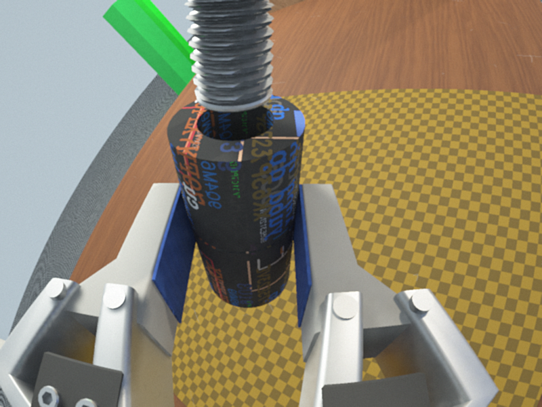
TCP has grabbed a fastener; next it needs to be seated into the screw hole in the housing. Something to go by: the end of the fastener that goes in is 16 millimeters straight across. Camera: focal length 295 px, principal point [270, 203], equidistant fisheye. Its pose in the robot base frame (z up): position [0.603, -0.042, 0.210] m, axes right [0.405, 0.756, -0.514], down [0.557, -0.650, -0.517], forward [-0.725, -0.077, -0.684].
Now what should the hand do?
It's lined up and straight, so push it straight in.

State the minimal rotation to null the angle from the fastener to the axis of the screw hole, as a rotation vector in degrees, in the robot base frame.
[0, 0, 0]

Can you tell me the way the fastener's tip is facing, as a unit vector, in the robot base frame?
[-0.14, -0.51, -0.85]

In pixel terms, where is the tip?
[234, 95]

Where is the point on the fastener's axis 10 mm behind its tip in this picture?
[231, 49]

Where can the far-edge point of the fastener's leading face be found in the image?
[233, 82]

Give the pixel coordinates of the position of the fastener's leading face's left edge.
[199, 98]

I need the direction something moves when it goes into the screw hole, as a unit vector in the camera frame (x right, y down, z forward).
[-0.01, 0.69, 0.72]

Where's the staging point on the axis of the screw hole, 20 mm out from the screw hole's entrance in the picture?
[230, 28]

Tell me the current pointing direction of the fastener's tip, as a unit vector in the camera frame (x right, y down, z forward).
[-0.01, 0.69, 0.72]

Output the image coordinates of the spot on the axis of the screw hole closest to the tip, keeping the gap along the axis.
[233, 95]

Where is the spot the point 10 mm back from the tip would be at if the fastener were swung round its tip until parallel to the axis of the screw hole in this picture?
[231, 49]

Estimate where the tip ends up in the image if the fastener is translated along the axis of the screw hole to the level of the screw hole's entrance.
[235, 119]
